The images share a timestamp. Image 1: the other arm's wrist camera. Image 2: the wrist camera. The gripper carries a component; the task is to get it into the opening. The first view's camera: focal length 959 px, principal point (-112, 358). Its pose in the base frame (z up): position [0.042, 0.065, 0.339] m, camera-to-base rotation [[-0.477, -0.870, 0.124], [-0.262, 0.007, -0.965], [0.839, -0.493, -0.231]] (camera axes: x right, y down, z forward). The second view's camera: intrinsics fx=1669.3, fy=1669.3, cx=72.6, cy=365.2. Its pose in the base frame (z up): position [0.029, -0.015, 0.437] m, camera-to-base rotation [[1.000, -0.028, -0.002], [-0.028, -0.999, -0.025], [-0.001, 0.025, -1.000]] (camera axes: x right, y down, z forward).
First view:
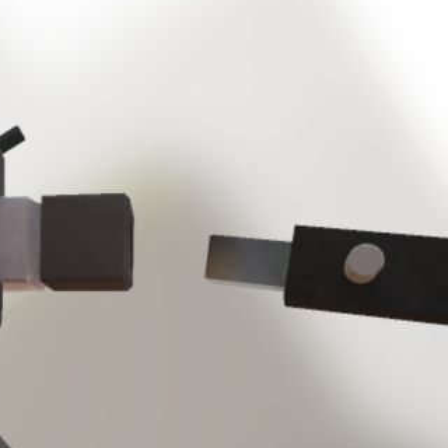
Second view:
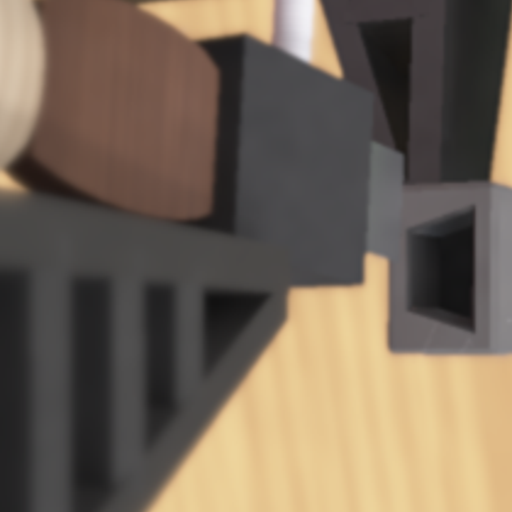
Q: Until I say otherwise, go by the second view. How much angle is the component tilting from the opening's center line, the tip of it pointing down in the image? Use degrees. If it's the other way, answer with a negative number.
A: 5
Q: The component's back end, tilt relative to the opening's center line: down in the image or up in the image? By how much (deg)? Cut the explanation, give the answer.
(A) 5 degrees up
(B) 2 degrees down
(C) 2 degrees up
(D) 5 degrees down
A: A
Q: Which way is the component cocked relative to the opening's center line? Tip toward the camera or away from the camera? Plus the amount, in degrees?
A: toward, 9 degrees
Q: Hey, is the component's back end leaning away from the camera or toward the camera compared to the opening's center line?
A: away
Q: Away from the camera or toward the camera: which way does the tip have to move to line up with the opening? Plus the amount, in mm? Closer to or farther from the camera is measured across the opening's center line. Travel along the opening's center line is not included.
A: toward, 2.1 mm
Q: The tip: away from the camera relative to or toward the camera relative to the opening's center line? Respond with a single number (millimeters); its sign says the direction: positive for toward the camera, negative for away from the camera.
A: -2.1
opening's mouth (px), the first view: (131, 244)
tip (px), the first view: (209, 260)
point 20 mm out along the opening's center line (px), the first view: (417, 239)
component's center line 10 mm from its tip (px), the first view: (359, 275)
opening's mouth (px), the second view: (440, 269)
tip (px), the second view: (377, 211)
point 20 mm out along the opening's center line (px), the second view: (302, 253)
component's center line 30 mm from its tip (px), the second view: (24, 80)
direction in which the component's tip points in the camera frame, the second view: [0.61, 0.10, 0.78]
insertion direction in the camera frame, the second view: [0.51, -0.01, 0.86]
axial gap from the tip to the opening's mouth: 5.7 mm
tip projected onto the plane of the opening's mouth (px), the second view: (412, 217)
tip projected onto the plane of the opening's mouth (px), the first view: (129, 261)
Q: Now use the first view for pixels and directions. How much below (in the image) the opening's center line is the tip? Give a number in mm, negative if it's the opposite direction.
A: 1.3
